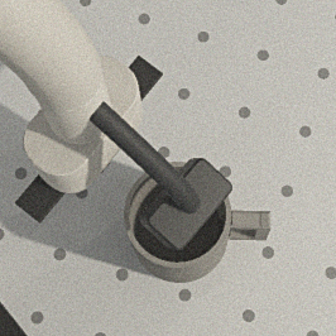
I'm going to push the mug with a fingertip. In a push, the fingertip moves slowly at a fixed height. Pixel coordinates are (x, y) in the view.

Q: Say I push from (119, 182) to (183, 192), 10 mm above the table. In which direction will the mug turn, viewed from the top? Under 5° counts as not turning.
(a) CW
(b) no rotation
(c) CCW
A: a
